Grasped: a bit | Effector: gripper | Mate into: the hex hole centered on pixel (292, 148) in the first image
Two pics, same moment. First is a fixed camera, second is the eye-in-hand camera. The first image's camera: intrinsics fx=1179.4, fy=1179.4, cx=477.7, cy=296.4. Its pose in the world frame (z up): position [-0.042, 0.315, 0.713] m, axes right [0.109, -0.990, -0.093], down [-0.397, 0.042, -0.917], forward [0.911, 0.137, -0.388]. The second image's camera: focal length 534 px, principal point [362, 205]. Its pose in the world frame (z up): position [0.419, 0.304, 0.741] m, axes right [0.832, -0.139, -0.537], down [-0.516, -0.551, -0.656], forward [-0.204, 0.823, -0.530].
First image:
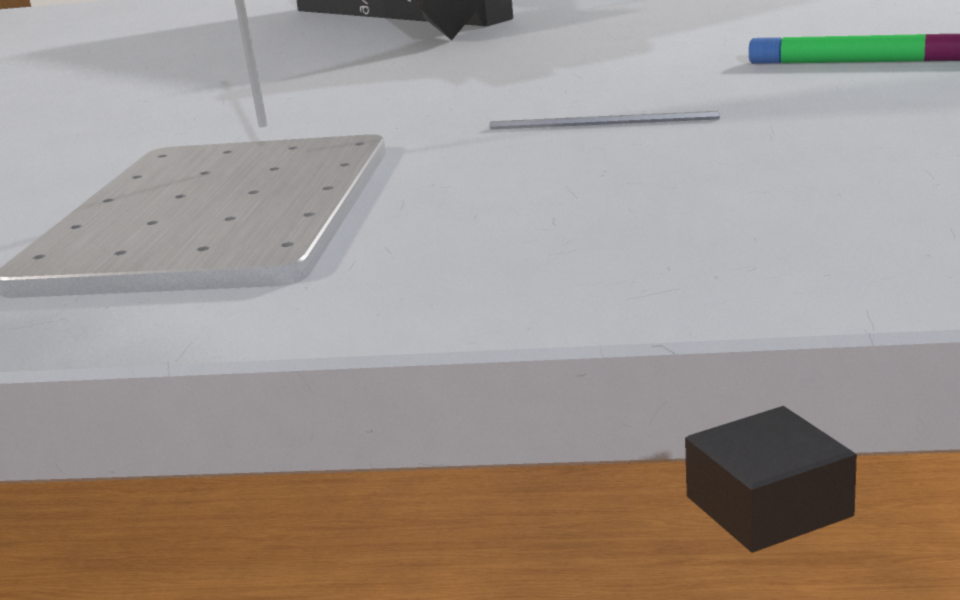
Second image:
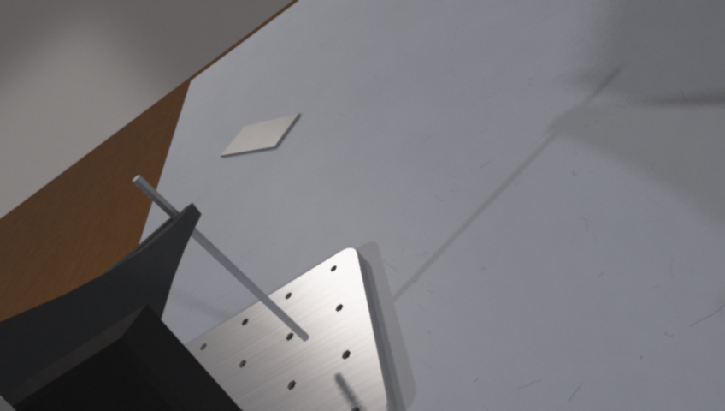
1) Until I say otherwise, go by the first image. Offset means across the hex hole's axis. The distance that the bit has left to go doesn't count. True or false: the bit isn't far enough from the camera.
True

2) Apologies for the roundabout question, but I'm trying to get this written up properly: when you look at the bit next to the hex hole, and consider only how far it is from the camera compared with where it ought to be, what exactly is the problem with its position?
It's too close to the camera

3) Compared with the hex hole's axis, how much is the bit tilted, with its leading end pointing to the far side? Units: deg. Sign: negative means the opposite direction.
-1

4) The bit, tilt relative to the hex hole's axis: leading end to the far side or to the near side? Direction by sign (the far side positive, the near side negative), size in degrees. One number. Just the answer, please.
-1

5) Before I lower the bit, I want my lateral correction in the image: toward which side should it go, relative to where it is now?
The right.
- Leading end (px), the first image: [263, 126]
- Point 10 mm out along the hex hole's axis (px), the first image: [288, 120]
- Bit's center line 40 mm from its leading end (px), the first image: [240, 7]
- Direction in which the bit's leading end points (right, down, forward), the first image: [0.12, 0.92, 0.37]
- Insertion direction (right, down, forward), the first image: [0.09, 0.92, 0.39]
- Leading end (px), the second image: [306, 338]
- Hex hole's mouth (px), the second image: [346, 354]
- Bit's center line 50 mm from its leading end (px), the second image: [213, 251]
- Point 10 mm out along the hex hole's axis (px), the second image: [330, 340]
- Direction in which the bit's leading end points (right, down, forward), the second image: [0.53, 0.68, 0.51]
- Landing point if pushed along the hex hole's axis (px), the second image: [323, 353]
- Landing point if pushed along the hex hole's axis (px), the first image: [268, 157]
